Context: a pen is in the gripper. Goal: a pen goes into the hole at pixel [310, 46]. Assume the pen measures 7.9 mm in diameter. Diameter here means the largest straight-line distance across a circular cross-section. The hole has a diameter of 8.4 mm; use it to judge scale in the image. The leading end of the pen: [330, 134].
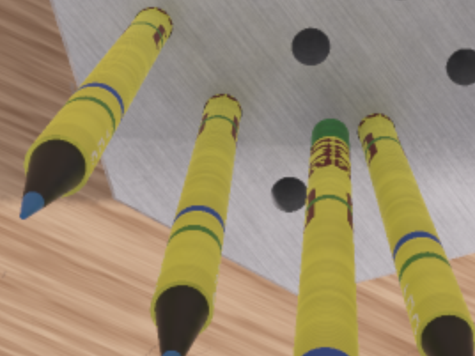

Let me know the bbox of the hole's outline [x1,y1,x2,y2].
[291, 27, 330, 65]

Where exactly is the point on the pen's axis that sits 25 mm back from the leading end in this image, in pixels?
[329, 177]

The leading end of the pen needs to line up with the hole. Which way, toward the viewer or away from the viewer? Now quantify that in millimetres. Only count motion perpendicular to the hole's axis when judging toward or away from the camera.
17.9 mm toward

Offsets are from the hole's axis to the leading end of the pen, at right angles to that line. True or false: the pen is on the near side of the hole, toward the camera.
False

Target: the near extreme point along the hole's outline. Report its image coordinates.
[307, 28]

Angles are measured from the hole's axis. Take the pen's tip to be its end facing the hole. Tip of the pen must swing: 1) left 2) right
1

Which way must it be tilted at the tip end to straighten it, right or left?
left

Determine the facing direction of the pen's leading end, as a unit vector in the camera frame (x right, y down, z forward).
[0.02, -0.19, 0.98]

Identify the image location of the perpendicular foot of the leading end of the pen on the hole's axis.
[312, 54]

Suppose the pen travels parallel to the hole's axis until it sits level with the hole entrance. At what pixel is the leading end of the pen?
[328, 124]
